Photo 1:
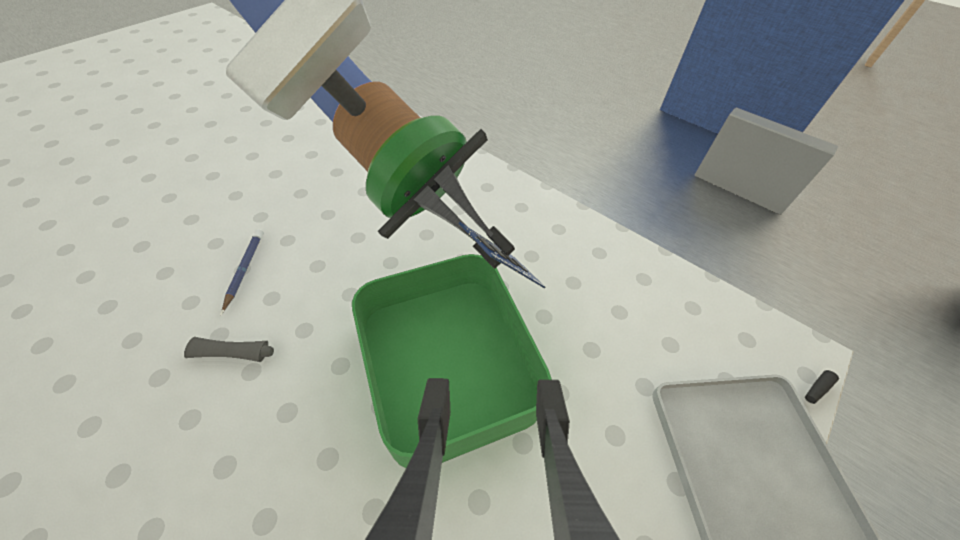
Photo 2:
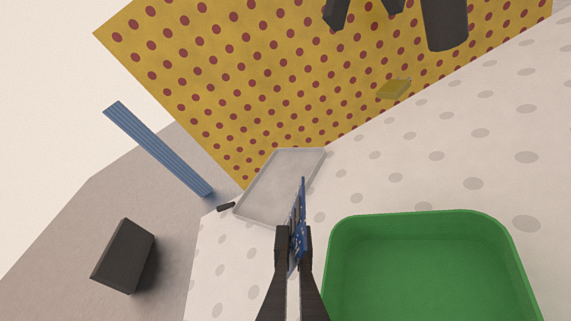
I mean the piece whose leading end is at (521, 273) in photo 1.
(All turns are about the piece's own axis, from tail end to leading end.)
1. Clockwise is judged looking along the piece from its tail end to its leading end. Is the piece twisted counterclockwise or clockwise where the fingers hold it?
clockwise

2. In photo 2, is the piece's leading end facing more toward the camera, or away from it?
away

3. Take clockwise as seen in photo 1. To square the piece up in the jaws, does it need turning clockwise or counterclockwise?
clockwise
